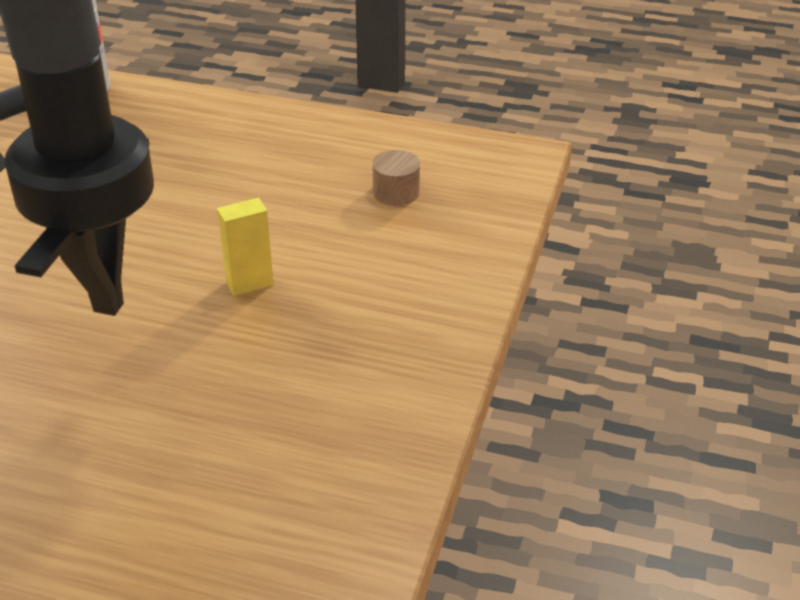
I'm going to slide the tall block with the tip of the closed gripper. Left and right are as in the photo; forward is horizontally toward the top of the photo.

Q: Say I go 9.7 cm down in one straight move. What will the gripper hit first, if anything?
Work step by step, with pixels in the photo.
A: Path of the gripper's tip: (108, 307) to (132, 419)
Height above the table: 9.0 cm to -0.7 cm
After 9.1 cm, a finger hits the table at (141, 413).
Answer: The table
